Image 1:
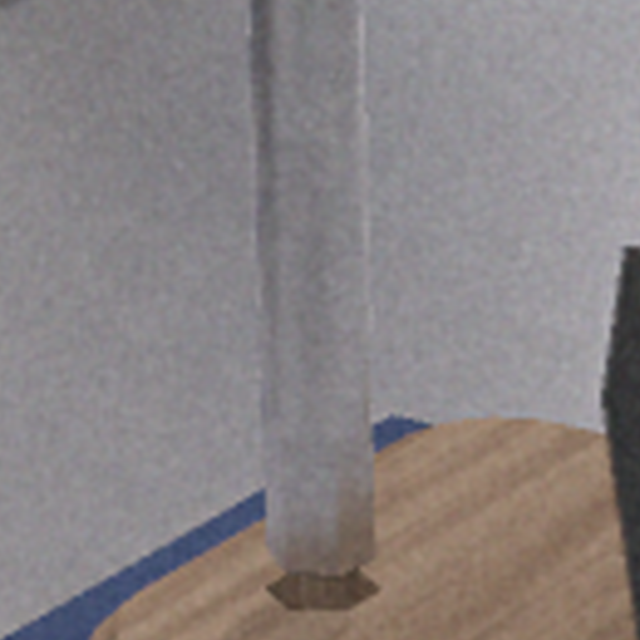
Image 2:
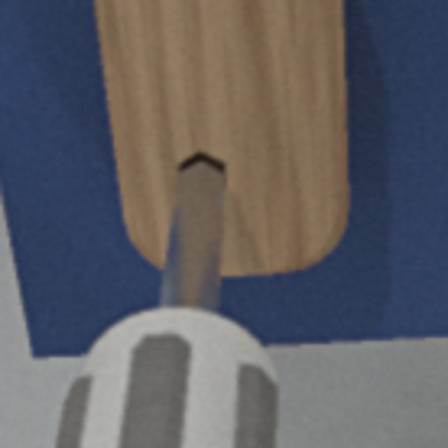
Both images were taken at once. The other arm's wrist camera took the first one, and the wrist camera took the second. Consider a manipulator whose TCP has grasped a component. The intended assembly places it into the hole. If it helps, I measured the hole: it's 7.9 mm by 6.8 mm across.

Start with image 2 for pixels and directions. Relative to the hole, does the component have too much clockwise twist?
Yes.
